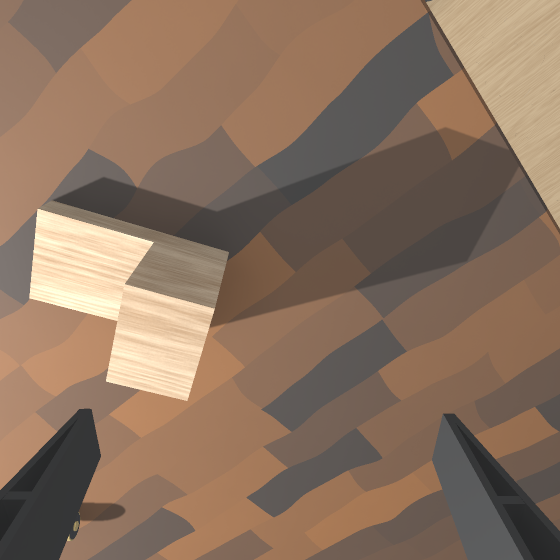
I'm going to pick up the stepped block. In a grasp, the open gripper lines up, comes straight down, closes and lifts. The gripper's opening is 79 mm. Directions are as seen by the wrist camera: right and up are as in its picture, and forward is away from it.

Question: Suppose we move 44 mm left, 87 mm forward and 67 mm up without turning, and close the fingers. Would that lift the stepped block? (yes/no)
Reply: no

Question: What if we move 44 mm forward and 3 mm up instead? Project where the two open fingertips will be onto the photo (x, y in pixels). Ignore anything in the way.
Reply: (151, 379) and (390, 382)

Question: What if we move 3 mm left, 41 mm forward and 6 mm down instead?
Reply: (140, 407) and (383, 411)
